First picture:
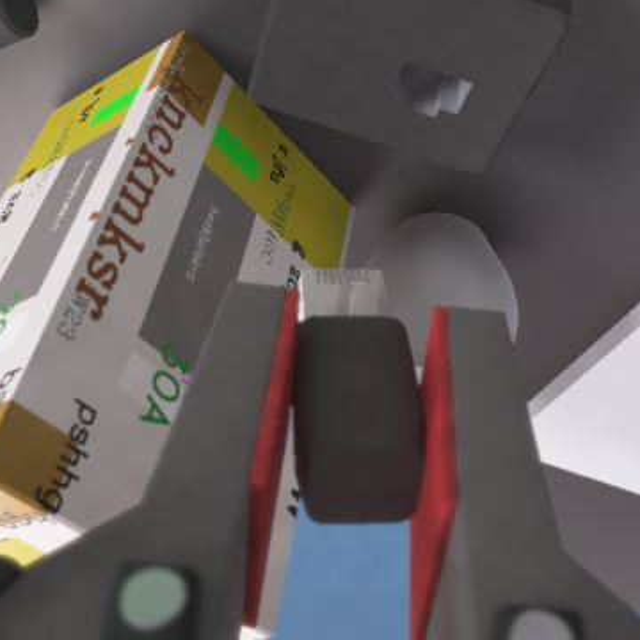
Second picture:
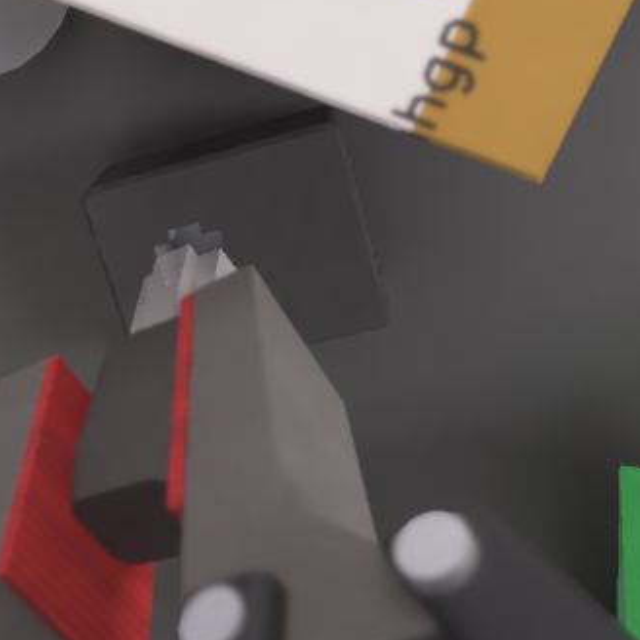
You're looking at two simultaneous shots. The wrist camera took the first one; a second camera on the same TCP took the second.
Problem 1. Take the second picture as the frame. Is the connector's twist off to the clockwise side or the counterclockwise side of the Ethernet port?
counterclockwise

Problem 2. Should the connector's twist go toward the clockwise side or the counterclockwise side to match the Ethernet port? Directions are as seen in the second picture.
clockwise

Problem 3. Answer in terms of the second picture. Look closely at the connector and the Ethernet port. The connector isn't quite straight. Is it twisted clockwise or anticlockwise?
anticlockwise

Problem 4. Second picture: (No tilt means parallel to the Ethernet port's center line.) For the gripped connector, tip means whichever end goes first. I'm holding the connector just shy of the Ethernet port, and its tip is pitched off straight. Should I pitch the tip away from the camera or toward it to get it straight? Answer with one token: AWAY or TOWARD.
AWAY

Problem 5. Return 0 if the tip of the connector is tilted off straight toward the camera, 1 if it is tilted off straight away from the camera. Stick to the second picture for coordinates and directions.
0

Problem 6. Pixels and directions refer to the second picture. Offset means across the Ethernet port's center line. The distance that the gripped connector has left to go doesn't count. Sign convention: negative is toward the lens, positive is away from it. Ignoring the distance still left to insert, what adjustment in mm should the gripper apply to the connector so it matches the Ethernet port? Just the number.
11

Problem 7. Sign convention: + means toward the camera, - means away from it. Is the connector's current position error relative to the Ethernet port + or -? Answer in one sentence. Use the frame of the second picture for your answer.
The error is +.

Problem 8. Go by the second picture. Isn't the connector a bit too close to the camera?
Yes

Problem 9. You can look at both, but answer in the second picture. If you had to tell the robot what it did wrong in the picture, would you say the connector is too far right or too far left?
I'd say it's too far right.
